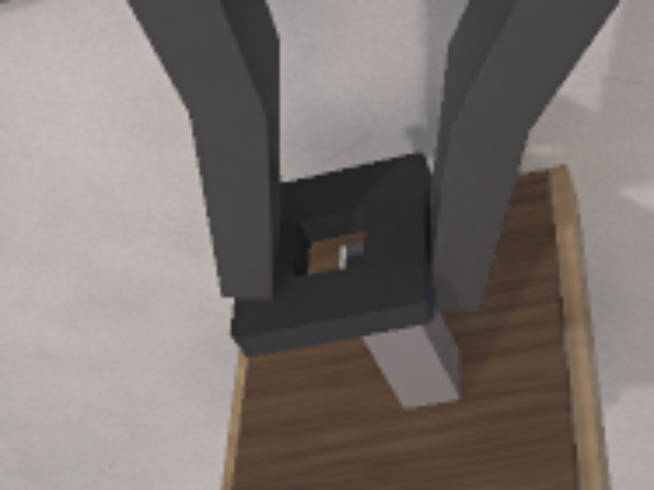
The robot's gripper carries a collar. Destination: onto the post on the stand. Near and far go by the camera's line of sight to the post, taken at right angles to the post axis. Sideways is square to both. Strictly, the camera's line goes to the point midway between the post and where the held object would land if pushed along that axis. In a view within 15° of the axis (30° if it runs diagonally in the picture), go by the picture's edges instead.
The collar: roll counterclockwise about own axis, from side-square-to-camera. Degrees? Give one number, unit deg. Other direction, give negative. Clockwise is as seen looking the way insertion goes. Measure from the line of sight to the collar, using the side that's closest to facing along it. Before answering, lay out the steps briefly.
Across its leading end, its midline runs from [252, 281] to [435, 244]
Square to the camera, that would run from [257, 312] to [426, 215]
So it's rolled about 25° clockwise
So: -25
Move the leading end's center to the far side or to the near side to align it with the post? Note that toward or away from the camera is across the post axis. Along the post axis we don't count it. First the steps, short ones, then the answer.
Leading end at [342, 263], post at [366, 259]
Gap along the axis ≈ 0.2 mm
Pushed straight on, it lands at [342, 264]
Its miss has a component of 6.7 px to the far side
Scale that way ≈ 6.0 px/mm
Offset = 6.7 / 6.0 = 1.1 mm
So: near side
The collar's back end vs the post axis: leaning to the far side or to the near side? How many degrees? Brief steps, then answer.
If it were straight, the collar would be seen about 45° from end-on
It's seen about 45° from end-on
Its back end leans 45 - 45 = 0°
So: 0°
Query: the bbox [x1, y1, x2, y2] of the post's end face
[344, 237, 387, 280]
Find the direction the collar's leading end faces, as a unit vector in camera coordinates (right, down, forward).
[0.34, 0.66, 0.66]
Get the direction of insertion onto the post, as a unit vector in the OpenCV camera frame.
[0.35, 0.66, 0.66]
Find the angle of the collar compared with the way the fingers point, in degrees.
22
